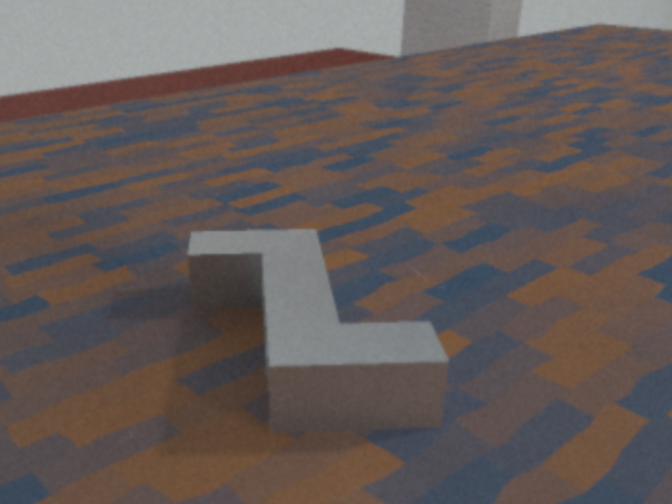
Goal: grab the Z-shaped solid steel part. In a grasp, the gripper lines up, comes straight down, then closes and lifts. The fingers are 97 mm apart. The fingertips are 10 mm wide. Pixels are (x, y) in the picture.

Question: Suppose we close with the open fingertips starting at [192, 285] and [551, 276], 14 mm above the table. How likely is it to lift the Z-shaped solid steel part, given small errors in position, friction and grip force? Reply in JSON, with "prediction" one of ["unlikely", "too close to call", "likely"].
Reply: {"prediction": "likely"}
